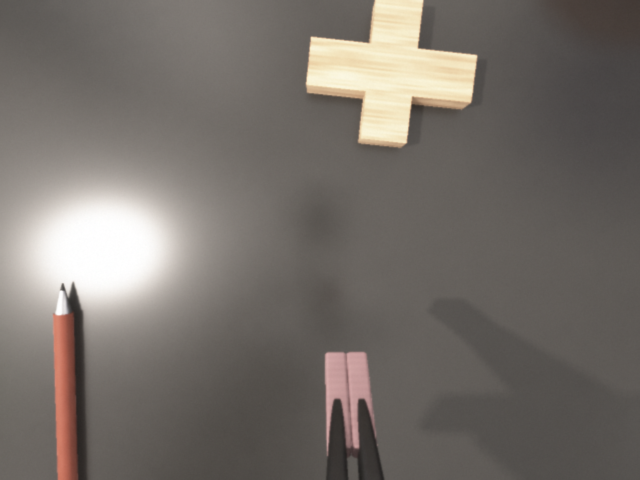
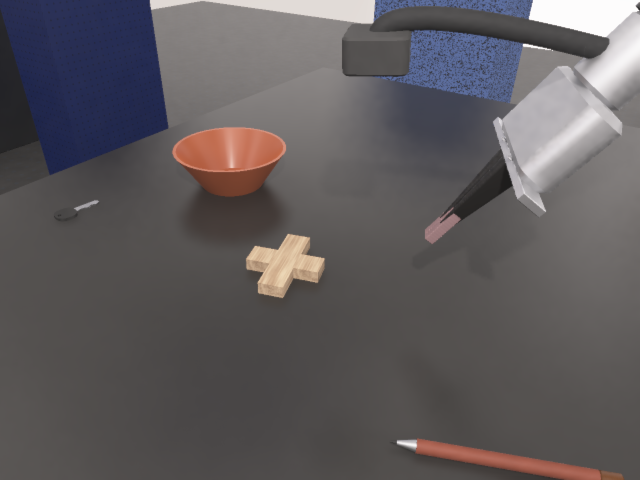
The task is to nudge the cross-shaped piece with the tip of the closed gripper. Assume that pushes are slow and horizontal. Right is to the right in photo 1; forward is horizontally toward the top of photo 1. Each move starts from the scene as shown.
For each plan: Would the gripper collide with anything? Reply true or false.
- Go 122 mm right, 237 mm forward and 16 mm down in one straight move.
false
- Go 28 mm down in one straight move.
false
